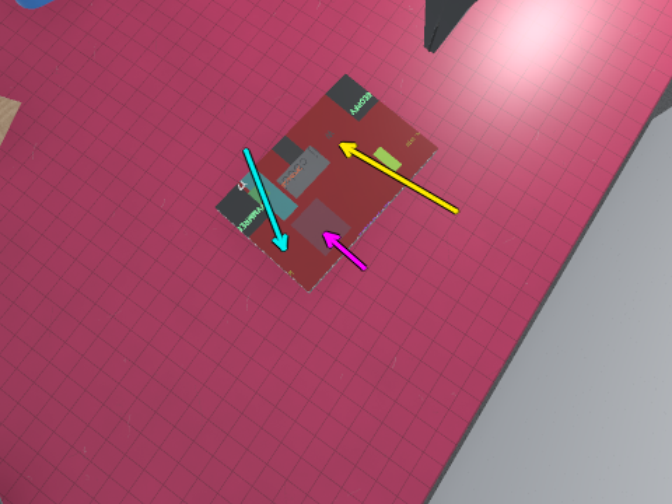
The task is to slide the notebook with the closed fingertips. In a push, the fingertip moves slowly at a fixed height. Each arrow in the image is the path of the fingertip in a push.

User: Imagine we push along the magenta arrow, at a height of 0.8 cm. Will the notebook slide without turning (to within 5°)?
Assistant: No
